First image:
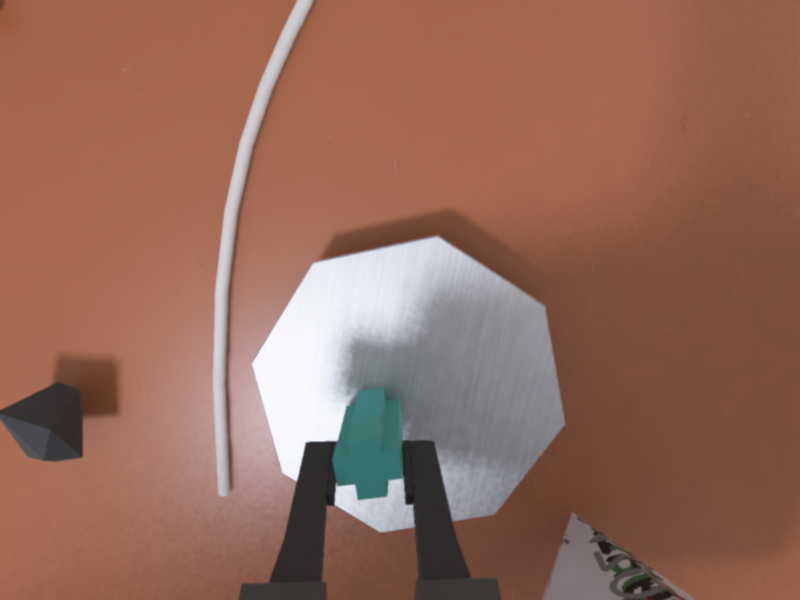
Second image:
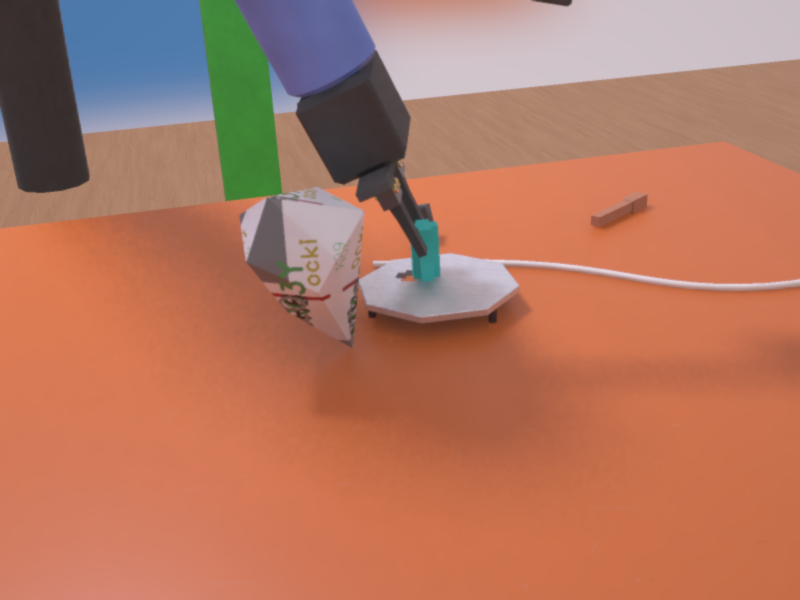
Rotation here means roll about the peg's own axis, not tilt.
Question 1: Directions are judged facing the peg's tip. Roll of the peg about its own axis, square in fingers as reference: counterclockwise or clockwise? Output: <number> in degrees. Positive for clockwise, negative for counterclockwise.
+9
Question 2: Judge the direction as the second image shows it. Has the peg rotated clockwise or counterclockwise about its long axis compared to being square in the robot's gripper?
counterclockwise
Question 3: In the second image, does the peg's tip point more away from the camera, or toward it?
away
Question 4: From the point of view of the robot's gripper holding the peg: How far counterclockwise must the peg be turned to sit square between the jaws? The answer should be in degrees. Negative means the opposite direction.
-9
